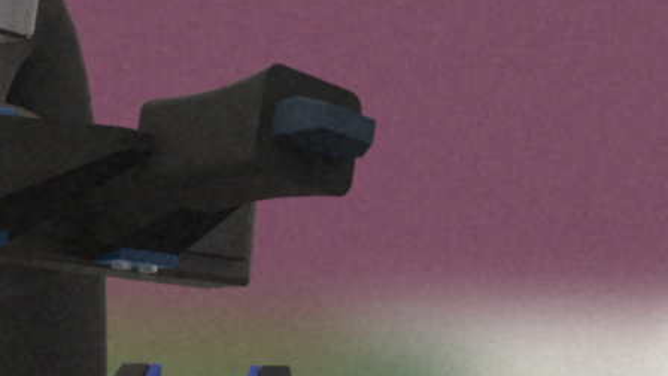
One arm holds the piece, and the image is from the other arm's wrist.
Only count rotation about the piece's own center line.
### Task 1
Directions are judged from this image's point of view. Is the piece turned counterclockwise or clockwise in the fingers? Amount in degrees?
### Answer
4° clockwise
